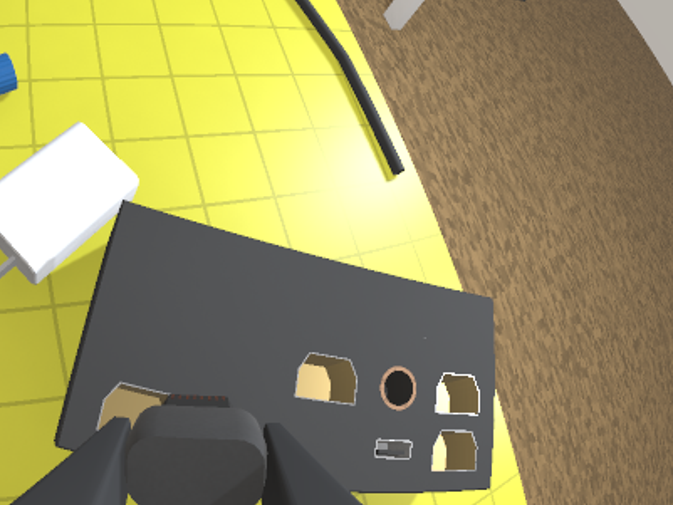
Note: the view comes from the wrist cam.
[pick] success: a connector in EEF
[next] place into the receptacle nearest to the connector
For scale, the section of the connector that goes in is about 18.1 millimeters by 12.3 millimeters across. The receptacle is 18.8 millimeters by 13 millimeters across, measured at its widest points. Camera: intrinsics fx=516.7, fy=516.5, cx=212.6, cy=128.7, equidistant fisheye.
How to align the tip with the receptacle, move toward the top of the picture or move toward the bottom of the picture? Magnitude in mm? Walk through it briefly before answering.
Tip at [197, 421], receptacle at [140, 413]
Gap along the axis ≈ 18.1 mm
Pushed straight in, it lands at [178, 421]
Its miss has a component of 6.2 px toward the bottom of the picture
Scale that way ≈ 3.81 px/mm
Offset = 6.2 / 3.81 = 1.6 mm
Answer: up, 1.6 mm

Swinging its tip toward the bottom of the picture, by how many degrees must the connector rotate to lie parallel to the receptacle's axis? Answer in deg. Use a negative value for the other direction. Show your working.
Tip at [197, 421]
30 mm back along its center line: [195, 468]
If it were straight, that would be at [245, 419]
The difference has a component of 49.2 px toward the bottom of the picture
At about 5.71 px/mm, that's 49.2 / 5.71 = 8.6 mm
Its back end leans asin(8.6 / 30) = 17° that way, so its tip points toward the top of the picture
Answer: 17

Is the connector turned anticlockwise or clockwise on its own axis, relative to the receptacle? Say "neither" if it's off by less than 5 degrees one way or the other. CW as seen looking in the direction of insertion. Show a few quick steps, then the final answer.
Across its tip, its midline runs from [156, 418] to [238, 422]
Matched to the receptacle, that would run from [157, 411] to [237, 429]
So it's rolled about 11° anticlockwise
Answer: anticlockwise

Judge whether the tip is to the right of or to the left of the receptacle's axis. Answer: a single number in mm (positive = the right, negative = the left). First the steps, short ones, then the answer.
Tip at [197, 421], receptacle at [140, 413]
Gap along the axis ≈ 18.1 mm
Pushed straight in, it lands at [178, 421]
Its miss has a component of 37.5 px to the right
Scale that way ≈ 3.94 px/mm
Offset = 37.5 / 3.94 = 9.5 mm
Answer: 9.5

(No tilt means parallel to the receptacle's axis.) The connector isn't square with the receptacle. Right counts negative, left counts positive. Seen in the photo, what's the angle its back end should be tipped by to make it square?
-15°

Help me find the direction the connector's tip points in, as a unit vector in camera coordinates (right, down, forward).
[-0.02, 0.28, 0.96]

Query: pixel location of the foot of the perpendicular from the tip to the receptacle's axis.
[154, 412]
